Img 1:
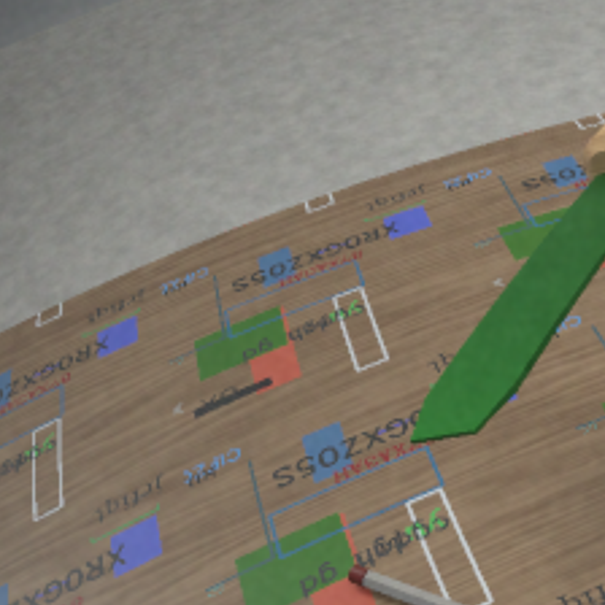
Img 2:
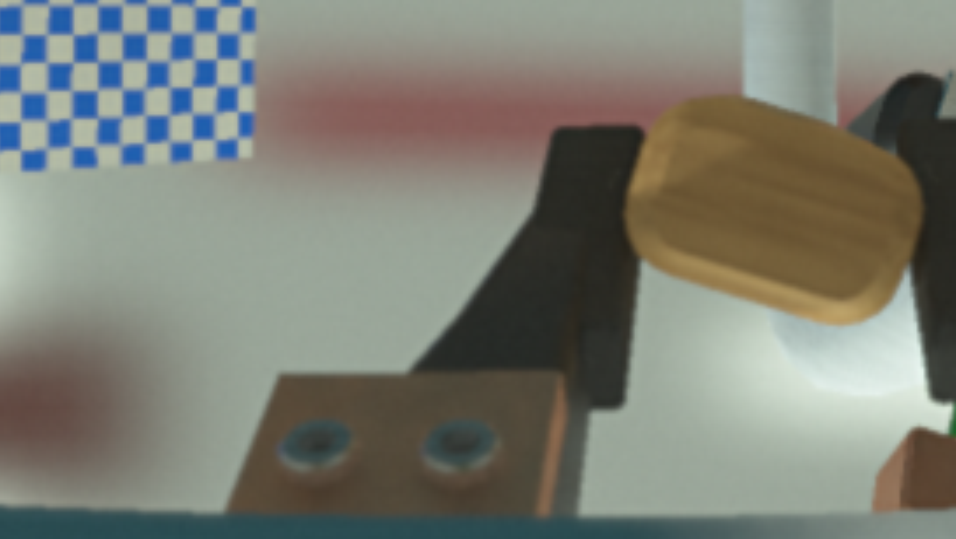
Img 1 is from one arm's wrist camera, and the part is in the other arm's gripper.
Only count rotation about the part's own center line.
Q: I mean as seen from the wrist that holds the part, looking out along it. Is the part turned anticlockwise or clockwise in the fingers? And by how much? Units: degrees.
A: 18.8° clockwise
